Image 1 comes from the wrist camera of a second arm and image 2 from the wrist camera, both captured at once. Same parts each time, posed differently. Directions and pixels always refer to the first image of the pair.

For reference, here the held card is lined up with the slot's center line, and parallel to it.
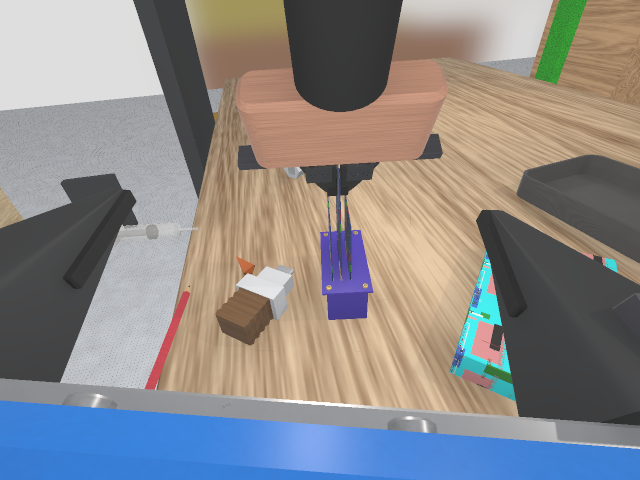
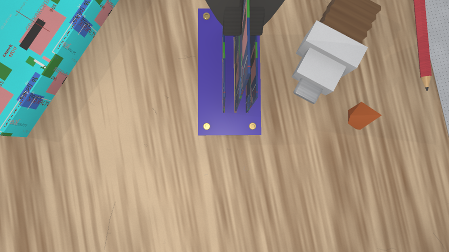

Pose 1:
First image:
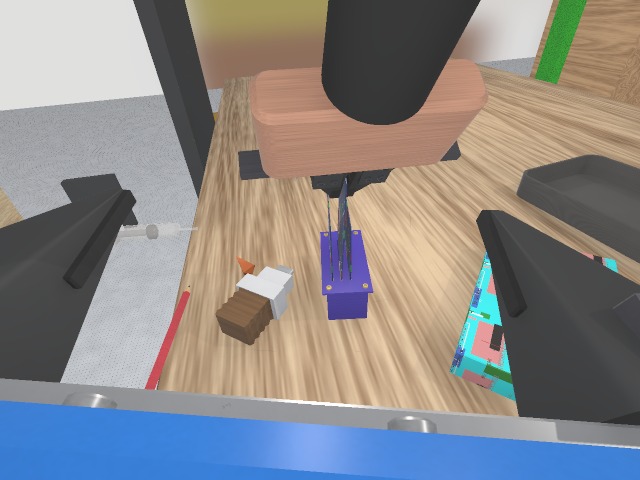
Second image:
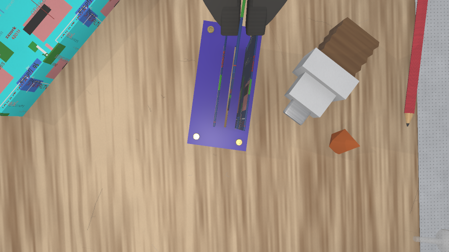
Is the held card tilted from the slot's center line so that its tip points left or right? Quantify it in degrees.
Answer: Left, 3 deg
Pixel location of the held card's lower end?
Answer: x=339, y=254
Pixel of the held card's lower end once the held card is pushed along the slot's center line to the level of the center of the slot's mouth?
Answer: x=339, y=266

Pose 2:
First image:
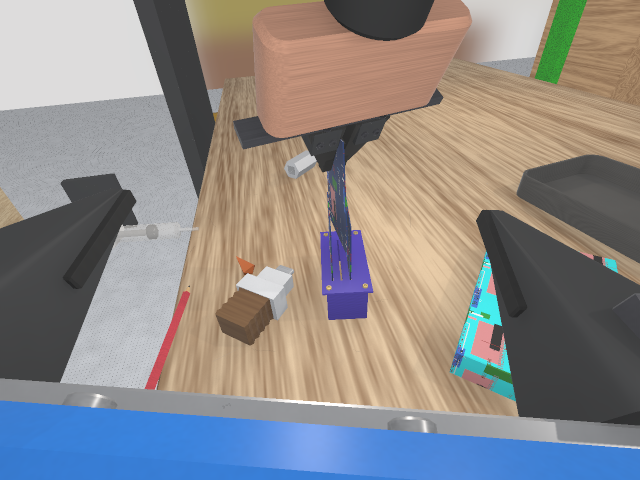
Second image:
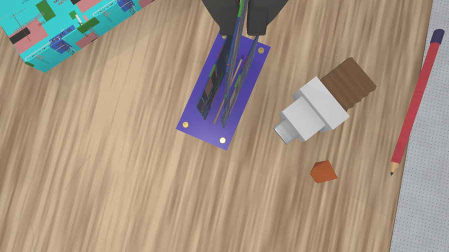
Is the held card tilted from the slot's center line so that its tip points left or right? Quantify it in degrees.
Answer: Right, 2 deg
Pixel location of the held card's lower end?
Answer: x=338, y=236
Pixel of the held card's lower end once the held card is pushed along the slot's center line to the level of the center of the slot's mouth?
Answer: x=339, y=263
